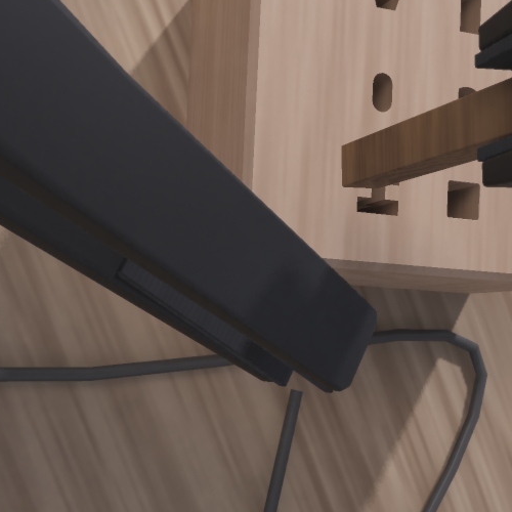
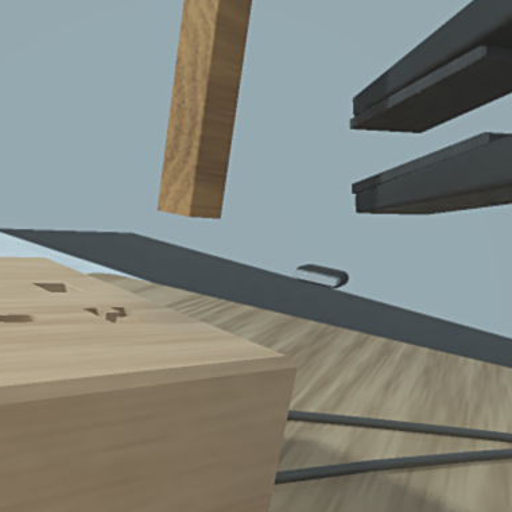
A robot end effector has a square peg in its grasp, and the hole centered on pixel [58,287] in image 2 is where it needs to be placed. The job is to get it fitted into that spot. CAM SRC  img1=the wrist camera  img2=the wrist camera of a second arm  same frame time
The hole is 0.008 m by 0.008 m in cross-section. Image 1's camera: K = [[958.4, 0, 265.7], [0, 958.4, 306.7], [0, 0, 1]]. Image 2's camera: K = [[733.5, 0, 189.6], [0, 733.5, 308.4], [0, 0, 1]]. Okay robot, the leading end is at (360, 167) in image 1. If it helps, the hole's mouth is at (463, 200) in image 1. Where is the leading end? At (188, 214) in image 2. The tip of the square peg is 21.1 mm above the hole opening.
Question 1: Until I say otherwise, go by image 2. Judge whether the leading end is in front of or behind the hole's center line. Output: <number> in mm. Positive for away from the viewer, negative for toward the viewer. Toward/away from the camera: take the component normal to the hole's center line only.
-28.2
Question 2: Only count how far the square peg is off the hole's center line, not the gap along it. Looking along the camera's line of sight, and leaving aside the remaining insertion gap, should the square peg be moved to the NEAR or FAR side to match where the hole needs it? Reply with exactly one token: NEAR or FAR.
FAR
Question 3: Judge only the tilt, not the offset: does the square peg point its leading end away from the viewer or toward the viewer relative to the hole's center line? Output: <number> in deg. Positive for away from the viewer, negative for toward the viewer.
-1
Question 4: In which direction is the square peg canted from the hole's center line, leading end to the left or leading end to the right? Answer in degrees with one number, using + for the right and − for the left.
1
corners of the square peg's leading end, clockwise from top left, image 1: (341, 145), (378, 147), (379, 188), (342, 187)
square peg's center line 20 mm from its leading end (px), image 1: (417, 147)
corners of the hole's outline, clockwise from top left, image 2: (31, 282), (64, 282), (85, 292), (51, 292)
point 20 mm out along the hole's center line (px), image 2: (70, 189)
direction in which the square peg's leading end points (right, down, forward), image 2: [-0.14, 0.97, 0.19]
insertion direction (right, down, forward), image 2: [-0.16, 0.96, 0.21]
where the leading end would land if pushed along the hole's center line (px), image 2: (169, 337)
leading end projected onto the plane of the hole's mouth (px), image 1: (314, 183)
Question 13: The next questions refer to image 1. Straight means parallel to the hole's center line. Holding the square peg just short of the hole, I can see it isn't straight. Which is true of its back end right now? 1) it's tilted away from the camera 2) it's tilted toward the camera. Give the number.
1
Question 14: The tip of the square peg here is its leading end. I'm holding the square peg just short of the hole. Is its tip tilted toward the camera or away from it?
Toward the camera.
